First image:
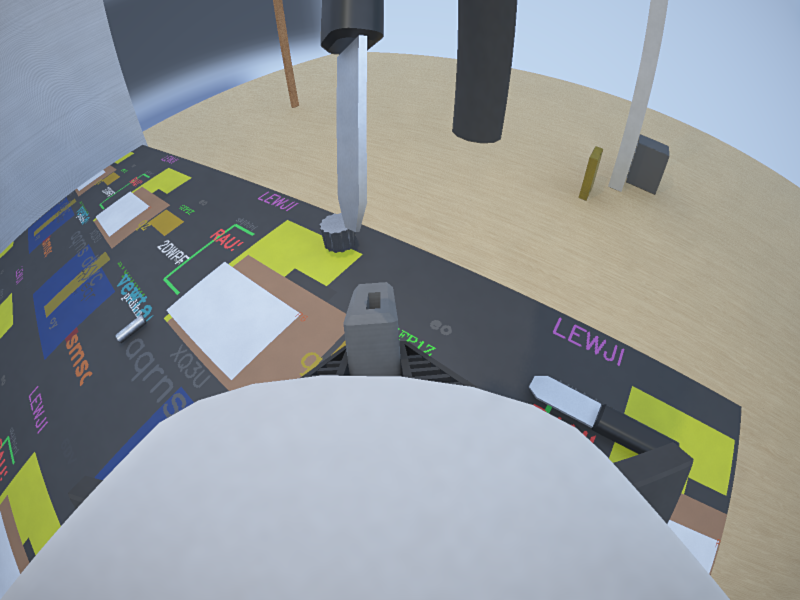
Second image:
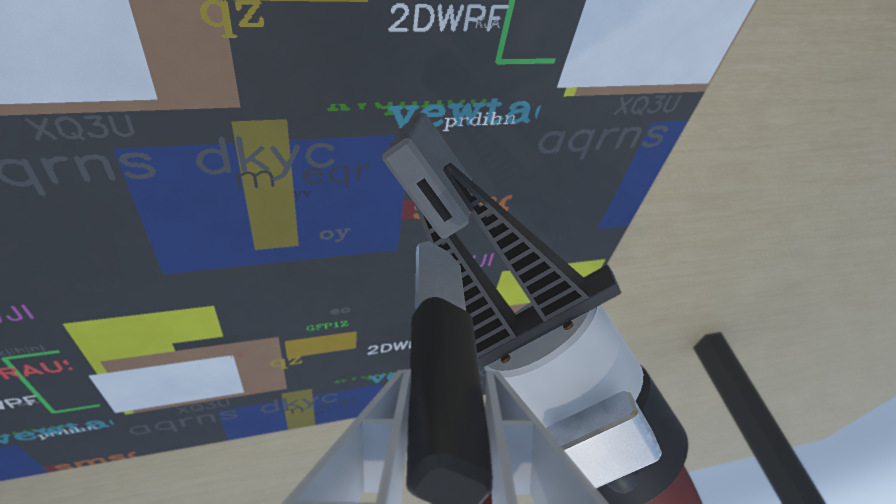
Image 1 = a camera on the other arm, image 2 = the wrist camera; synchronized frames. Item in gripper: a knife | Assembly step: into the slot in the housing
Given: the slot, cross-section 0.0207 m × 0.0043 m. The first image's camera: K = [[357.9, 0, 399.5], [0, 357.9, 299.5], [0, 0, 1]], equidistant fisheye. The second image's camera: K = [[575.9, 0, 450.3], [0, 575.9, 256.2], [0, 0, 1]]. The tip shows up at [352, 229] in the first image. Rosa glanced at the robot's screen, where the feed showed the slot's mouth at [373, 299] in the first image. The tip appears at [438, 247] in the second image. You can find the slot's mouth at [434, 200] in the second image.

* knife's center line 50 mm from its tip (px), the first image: [350, 49]
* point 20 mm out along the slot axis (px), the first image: [368, 236]
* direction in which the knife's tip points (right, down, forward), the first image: [0.00, 0.94, 0.35]
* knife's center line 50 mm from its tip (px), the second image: [441, 317]
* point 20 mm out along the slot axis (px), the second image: [429, 216]
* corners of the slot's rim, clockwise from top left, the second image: [416, 183], [424, 178], [452, 217], [444, 222]
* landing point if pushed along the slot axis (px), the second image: [442, 226]
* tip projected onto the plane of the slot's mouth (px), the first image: [359, 311]

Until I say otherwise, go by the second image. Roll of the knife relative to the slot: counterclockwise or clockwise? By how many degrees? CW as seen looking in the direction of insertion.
counterclockwise, 23°

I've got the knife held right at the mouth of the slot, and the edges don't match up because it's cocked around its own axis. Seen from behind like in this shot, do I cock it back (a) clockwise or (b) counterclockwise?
a

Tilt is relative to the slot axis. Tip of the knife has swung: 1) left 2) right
1

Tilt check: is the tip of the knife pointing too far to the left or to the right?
left

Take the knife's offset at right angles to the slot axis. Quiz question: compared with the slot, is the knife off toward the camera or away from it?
Away from it

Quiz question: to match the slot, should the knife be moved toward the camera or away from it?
Toward it

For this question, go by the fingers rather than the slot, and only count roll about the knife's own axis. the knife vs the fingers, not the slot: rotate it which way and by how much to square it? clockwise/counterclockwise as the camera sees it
counterclockwise, 32°

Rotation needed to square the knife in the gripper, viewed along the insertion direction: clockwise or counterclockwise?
Counterclockwise

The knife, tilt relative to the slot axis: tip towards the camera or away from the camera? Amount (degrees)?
towards, 1°
